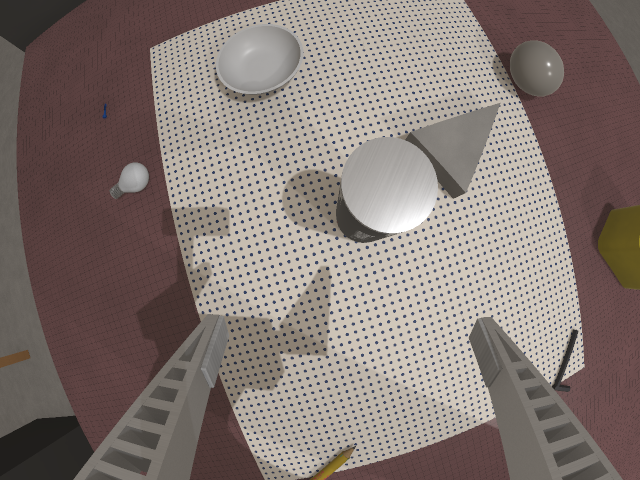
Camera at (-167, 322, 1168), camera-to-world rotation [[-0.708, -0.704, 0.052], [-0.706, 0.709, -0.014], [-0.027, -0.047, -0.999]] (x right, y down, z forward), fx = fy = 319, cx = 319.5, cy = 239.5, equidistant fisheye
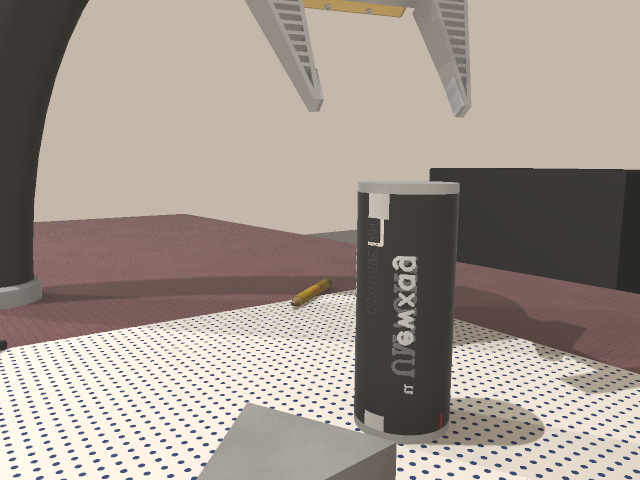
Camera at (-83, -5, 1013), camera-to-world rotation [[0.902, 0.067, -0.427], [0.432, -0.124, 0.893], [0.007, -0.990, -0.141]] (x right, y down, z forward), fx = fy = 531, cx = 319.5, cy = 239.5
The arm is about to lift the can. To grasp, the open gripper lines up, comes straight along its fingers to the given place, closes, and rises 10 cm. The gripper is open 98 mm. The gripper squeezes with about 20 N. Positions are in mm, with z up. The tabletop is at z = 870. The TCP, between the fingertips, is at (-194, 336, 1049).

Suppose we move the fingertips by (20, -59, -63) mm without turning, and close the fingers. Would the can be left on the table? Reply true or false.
false

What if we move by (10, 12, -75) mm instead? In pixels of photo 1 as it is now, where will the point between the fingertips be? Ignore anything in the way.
(318, 304)

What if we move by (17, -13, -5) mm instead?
(345, 275)

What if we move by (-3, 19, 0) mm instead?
(323, 371)

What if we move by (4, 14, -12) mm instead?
(320, 340)
